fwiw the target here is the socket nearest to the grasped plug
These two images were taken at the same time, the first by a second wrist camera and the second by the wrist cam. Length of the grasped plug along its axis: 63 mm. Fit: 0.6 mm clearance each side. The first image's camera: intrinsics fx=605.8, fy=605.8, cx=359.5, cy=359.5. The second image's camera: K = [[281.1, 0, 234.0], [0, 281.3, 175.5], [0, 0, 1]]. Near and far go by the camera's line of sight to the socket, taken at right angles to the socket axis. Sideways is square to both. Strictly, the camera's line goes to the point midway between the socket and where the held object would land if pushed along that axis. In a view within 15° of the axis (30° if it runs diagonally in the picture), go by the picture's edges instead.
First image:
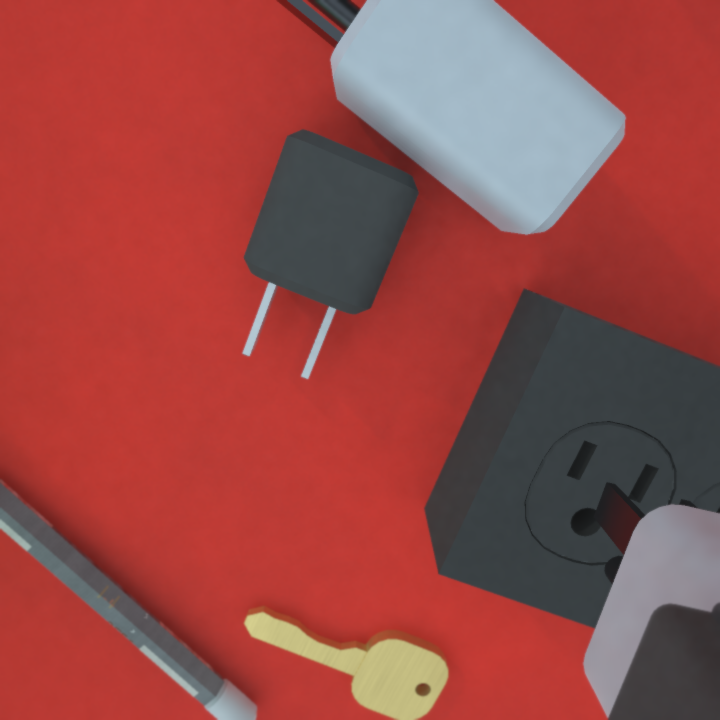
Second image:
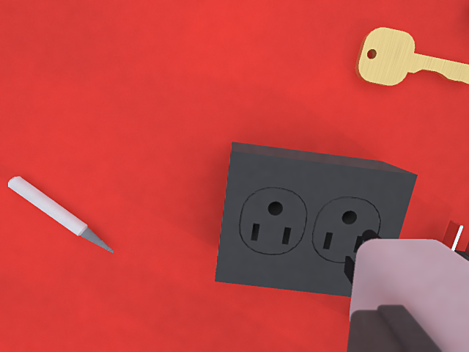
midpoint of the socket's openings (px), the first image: [600, 495]
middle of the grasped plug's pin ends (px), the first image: [629, 535]
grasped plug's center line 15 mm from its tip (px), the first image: [677, 592]
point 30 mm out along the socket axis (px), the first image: [683, 593]
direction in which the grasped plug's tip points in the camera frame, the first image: [-0.02, -0.24, 0.97]
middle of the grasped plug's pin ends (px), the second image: [366, 250]
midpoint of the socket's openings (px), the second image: [346, 231]
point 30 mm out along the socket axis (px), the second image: [384, 275]
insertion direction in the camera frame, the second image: [0.00, -0.25, 0.97]
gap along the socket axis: 15 mm
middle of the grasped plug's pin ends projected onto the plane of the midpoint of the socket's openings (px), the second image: [349, 231]
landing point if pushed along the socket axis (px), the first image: [594, 493]
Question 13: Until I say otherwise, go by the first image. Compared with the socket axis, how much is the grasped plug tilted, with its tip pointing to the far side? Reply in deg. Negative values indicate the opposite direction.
-1
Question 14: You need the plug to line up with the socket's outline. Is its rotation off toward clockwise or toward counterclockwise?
It's off toward counterclockwise.
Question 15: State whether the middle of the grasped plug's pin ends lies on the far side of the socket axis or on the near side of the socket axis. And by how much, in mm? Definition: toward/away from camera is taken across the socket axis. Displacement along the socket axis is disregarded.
near side, 1 mm
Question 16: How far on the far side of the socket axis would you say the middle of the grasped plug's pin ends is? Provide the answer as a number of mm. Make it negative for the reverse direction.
-1
